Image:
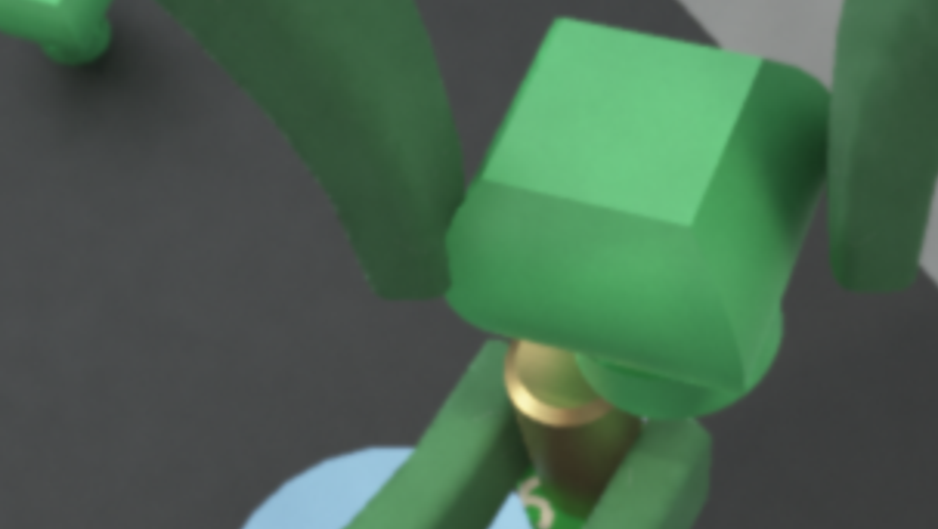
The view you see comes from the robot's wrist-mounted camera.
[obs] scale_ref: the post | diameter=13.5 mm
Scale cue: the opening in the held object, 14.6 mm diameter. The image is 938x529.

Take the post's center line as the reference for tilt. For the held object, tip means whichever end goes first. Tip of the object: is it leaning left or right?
Right.
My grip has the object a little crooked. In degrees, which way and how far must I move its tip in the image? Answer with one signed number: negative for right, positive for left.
5°
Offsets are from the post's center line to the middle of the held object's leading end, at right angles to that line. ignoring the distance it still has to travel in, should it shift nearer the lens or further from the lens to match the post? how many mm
nearer the lens, 0.7 mm
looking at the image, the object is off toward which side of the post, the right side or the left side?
the right side
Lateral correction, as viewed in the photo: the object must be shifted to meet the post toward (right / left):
Left
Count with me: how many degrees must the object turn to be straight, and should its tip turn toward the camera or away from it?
7 degrees, away from the camera.
